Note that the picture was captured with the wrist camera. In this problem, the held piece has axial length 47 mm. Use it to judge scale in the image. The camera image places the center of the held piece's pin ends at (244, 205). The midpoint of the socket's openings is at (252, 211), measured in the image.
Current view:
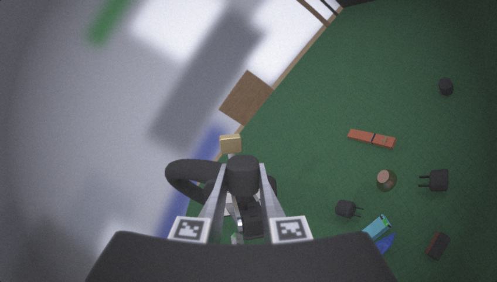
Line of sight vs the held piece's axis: 50°
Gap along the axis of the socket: 2 mm
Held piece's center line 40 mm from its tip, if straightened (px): (241, 168)
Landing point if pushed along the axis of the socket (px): (244, 206)
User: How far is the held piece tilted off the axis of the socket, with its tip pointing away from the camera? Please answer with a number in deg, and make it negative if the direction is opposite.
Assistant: -1
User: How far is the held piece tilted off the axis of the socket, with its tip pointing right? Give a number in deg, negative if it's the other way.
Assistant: -2
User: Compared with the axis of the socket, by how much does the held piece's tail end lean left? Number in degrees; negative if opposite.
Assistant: -2
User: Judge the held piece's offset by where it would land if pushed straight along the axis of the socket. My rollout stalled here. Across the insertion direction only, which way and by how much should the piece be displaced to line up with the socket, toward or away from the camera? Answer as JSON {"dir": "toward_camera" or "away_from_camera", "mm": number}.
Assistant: {"dir": "toward_camera", "mm": 7}
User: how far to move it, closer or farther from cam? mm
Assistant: closer, 7 mm
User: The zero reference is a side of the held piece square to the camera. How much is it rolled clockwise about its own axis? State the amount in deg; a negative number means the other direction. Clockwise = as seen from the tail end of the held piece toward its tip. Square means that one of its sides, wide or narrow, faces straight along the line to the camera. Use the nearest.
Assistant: 2
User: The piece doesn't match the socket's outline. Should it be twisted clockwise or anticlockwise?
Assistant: anticlockwise
